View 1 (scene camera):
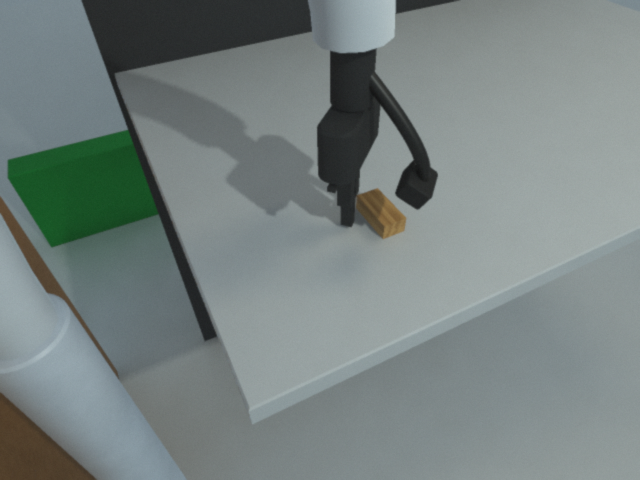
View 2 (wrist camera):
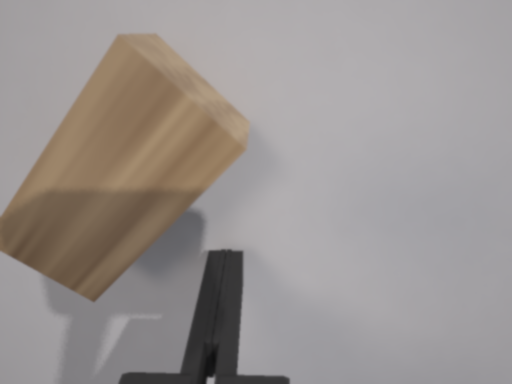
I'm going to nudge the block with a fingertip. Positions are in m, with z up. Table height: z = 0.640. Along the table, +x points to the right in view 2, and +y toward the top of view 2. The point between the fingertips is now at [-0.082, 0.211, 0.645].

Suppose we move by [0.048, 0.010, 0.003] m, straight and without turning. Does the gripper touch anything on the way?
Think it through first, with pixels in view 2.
Path of the gripper's tip: [227, 265] to [384, 248]
Height above the table: 0.005 m to 0.008 m
Nothing is in the way.
Answer: No.

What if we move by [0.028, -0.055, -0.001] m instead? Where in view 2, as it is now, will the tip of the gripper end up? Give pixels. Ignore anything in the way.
[301, 363]
